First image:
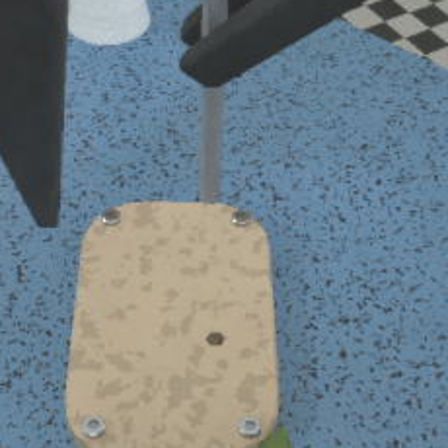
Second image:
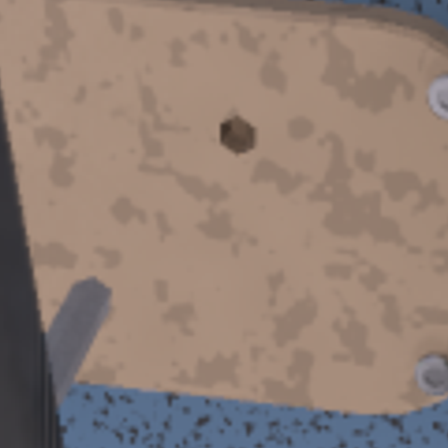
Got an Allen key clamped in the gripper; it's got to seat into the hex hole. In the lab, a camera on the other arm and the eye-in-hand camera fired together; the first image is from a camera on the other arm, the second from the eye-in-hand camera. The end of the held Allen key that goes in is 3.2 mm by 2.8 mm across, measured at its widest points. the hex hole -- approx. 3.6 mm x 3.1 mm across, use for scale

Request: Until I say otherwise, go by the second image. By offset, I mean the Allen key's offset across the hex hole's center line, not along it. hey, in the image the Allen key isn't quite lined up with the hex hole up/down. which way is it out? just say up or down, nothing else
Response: down
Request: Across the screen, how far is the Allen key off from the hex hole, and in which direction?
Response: 3.6 mm to the left
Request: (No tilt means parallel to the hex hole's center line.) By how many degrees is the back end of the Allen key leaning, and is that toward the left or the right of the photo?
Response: 4°, toward the right.
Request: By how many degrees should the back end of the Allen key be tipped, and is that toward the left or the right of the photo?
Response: 4°, toward the left.
